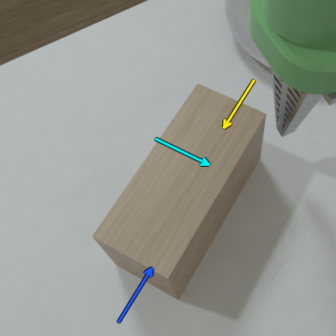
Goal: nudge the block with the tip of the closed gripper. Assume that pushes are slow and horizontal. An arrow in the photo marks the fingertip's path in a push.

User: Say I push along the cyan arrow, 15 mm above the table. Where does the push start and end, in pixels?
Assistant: From (156, 139) to (208, 164)

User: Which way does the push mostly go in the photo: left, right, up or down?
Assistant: right

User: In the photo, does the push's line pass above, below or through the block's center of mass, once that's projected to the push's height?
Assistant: Above it

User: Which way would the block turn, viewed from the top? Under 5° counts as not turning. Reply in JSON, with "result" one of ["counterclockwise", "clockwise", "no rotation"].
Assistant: {"result": "clockwise"}
